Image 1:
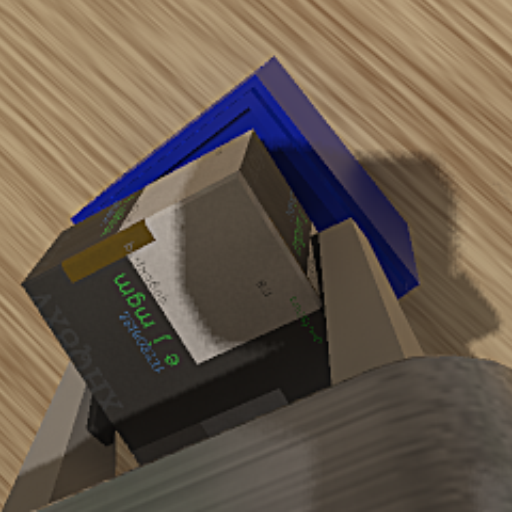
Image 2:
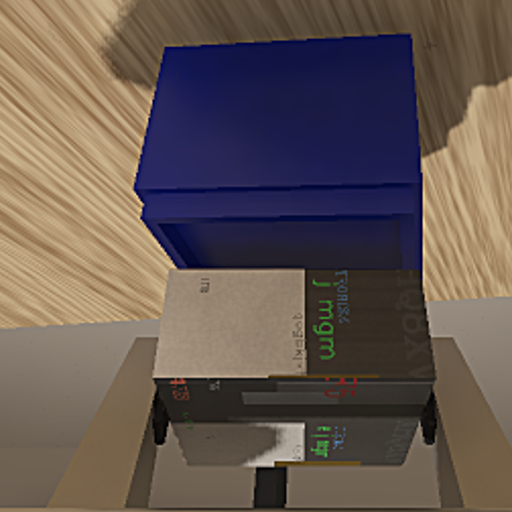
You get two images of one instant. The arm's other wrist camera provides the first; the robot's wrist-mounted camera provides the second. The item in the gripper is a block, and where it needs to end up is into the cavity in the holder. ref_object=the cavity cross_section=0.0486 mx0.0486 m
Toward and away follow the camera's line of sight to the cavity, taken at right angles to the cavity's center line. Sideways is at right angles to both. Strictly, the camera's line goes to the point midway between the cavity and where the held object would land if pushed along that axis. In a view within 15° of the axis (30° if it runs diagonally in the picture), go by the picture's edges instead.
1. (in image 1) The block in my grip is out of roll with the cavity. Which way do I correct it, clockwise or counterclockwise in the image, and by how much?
Counterclockwise, by 8°.
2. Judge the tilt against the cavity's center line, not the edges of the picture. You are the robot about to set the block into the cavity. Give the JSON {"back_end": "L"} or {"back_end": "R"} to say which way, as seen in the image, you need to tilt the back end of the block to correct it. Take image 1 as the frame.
{"back_end": "L"}
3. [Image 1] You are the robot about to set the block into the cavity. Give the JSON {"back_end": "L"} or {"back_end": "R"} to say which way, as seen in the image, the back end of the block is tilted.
{"back_end": "R"}
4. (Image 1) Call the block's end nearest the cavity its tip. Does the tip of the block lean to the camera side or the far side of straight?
It leans to the camera side, by 7°.
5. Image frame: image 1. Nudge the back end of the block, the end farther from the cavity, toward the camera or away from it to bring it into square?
Toward the camera
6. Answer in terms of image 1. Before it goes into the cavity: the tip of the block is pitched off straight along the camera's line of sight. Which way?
Toward the lens
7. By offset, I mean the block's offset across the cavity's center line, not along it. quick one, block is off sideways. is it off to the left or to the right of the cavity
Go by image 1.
to the left
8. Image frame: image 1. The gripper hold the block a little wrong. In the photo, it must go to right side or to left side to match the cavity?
Right side
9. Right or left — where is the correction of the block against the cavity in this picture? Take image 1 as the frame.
Right
